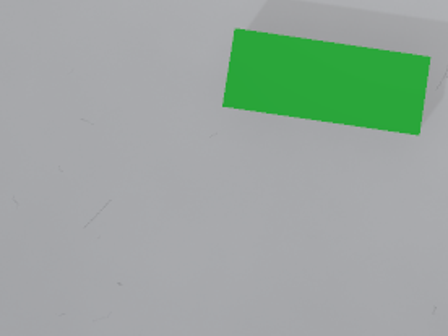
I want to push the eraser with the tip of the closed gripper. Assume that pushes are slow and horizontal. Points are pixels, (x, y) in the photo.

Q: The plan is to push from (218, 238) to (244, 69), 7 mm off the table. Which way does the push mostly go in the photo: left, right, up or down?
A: up

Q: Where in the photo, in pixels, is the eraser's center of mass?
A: (328, 82)

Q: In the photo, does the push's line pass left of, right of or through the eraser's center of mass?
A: Left of it

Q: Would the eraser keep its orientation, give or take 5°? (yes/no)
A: no
